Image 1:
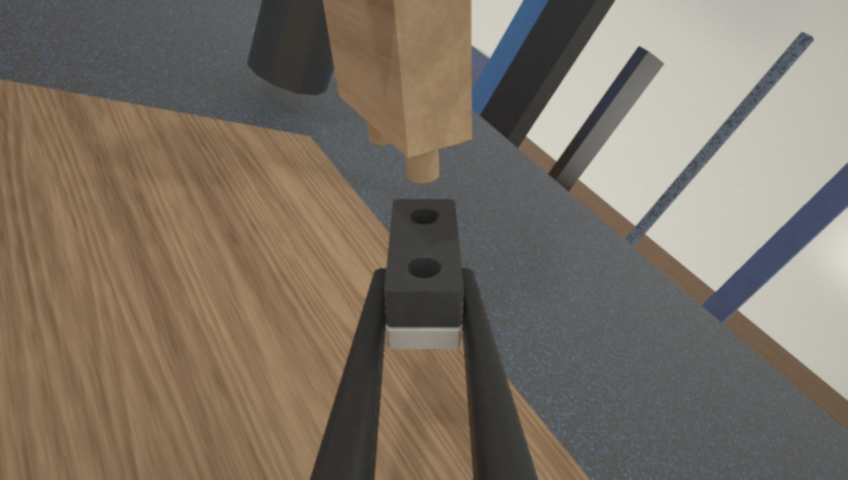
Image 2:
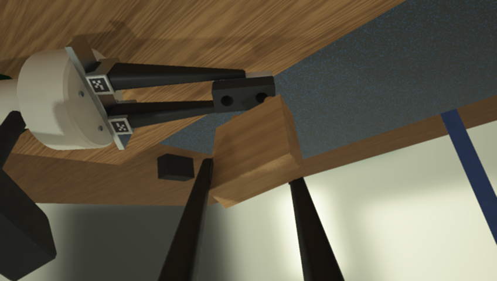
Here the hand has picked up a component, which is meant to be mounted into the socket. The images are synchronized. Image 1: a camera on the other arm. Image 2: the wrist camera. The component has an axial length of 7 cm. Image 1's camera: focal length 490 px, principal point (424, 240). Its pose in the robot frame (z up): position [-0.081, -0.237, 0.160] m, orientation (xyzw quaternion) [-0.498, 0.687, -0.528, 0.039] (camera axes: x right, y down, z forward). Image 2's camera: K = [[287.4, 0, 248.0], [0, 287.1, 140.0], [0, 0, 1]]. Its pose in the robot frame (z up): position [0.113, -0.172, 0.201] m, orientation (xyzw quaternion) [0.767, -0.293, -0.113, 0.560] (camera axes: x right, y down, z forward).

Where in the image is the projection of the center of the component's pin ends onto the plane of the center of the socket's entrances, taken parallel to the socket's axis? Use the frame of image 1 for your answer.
(404, 228)
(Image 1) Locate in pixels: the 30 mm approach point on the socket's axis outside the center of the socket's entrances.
(423, 150)
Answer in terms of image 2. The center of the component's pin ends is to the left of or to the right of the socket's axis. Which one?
Right
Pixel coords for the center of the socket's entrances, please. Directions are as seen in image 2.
(244, 99)
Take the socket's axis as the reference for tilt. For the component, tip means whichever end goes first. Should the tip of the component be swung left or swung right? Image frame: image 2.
It should be swung left.
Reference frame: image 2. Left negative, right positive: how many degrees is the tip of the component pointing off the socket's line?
2°
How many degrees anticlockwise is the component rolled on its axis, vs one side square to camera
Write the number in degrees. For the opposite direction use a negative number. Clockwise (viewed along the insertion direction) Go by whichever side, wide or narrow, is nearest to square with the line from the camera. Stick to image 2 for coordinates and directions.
30
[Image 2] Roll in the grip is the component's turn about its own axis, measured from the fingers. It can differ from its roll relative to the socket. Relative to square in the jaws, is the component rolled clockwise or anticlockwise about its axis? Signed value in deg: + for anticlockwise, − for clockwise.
32
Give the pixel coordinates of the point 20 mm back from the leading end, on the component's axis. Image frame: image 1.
(395, 90)
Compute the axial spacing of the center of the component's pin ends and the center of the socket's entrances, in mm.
24.8 mm
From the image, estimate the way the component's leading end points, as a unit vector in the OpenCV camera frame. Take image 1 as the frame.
[0.06, 0.80, 0.60]
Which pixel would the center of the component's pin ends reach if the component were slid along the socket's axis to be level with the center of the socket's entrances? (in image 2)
(251, 91)
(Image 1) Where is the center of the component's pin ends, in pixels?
(402, 157)
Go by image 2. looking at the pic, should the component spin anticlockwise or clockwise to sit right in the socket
clockwise
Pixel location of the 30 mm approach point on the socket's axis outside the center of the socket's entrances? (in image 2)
(245, 123)
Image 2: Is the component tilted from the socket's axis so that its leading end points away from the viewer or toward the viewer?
Away
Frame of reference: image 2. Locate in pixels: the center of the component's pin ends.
(253, 110)
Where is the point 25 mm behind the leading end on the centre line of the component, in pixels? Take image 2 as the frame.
(253, 131)
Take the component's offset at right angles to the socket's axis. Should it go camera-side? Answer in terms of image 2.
No.
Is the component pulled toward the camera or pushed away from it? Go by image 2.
pulled
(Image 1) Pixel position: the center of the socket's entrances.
(423, 239)
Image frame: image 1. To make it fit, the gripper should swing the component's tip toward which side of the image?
Left
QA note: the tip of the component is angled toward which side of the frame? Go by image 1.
Right
